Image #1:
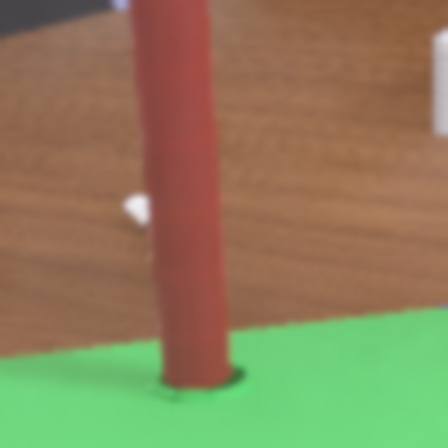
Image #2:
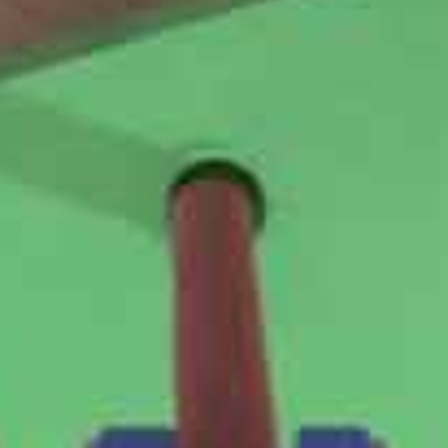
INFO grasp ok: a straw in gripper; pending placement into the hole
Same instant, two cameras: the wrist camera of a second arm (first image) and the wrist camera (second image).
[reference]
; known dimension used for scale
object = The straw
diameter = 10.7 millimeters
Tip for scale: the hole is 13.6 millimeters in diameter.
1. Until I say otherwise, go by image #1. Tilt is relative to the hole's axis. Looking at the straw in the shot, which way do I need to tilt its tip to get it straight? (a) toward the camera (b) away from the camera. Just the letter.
a
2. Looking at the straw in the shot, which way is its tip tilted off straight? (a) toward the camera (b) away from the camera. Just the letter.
b
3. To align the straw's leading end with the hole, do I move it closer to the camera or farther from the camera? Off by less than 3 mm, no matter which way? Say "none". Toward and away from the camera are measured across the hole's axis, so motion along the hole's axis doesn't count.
none
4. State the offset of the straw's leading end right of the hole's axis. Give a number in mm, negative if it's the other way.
-1
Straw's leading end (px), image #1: (197, 371)
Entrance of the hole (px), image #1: (202, 376)
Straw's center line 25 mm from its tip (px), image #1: (184, 219)
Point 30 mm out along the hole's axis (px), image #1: (185, 179)
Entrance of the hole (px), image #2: (215, 209)
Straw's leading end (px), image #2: (210, 217)
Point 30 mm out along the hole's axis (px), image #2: (212, 271)
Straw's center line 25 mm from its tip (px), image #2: (216, 305)
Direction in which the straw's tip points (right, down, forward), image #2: [-0.04, -0.55, 0.83]
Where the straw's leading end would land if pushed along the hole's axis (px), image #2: (210, 215)
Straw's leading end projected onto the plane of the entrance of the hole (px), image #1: (197, 378)
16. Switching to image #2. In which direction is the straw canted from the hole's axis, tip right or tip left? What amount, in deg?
2.4° left
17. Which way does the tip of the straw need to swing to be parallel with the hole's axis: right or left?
Right
